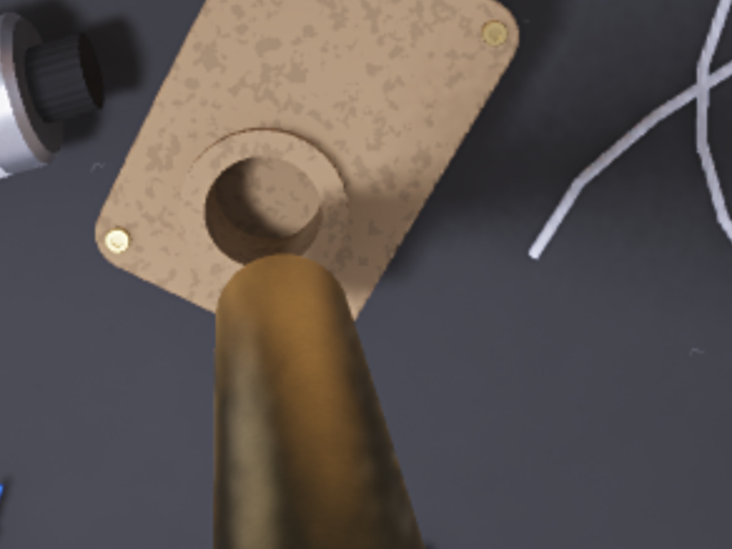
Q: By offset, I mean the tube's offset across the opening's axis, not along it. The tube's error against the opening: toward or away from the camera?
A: Away

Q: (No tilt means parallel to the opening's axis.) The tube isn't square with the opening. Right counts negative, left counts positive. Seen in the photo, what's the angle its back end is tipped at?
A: -5°

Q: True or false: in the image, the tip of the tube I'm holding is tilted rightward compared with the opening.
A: False

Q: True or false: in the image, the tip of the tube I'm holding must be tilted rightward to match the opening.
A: True

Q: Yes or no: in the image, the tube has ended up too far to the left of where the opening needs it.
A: No
